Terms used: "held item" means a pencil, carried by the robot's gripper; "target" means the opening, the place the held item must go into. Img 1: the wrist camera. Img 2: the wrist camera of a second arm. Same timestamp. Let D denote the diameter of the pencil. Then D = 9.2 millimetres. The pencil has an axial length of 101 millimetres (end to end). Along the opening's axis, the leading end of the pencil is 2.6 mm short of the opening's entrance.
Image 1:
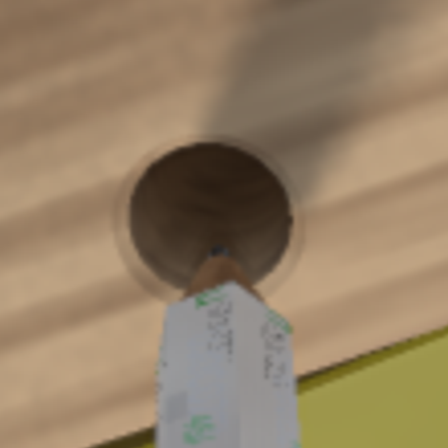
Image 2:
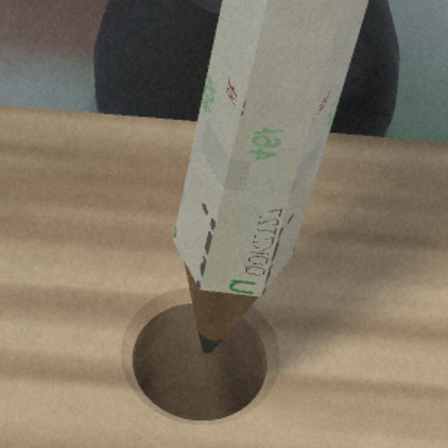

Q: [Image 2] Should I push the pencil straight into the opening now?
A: Not yet. Swing the pencil's tail end 4° to the left and 3° away from the viewer, pivoting on its leading end. Shift the pencil 1.1 mm away from the viewer. Then guide it straight in.
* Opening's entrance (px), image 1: (209, 225)
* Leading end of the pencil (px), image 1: (219, 251)
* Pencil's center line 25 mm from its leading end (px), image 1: (225, 415)
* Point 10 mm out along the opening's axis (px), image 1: (198, 280)
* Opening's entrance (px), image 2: (200, 353)
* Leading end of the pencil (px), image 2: (207, 348)
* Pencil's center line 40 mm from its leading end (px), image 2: (284, 41)
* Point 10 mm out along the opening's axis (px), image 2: (208, 283)
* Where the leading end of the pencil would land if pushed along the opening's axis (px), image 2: (205, 366)
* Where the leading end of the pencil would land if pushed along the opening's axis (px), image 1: (221, 237)
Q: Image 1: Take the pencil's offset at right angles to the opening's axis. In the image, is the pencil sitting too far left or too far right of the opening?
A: Right
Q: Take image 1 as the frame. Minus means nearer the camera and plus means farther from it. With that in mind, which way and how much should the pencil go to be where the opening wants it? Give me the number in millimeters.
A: -0.7 mm
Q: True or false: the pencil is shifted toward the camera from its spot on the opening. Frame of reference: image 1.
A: False
